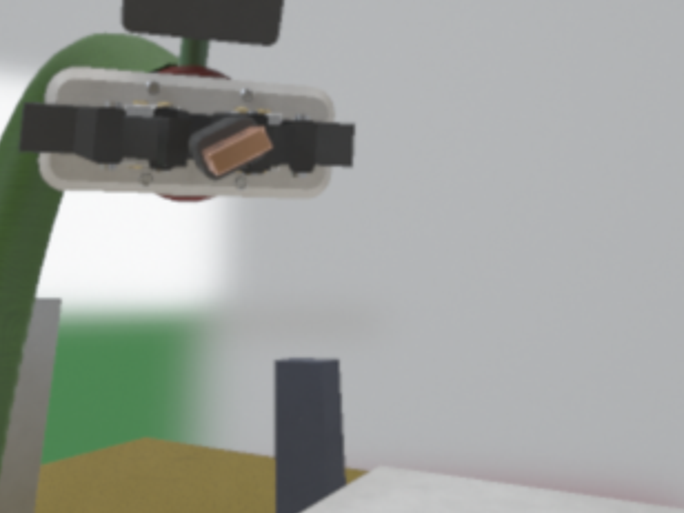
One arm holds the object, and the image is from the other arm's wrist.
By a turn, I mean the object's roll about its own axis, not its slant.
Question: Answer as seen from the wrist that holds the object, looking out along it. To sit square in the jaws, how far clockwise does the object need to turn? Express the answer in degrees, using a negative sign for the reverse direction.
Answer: -29.4

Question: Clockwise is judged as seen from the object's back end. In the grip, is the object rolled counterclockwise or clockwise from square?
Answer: Clockwise

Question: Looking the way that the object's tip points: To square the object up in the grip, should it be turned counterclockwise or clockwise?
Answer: Counterclockwise
